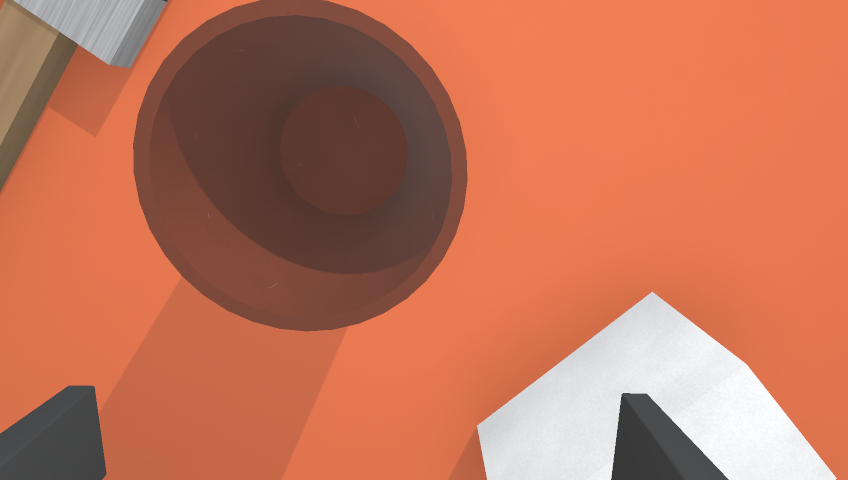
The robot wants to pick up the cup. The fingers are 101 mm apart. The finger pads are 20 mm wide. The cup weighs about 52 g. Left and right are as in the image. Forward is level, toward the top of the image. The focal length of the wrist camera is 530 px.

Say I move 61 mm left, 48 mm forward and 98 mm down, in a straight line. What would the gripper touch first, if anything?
The cup

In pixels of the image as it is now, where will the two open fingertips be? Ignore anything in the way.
(69, 146) and (356, 153)
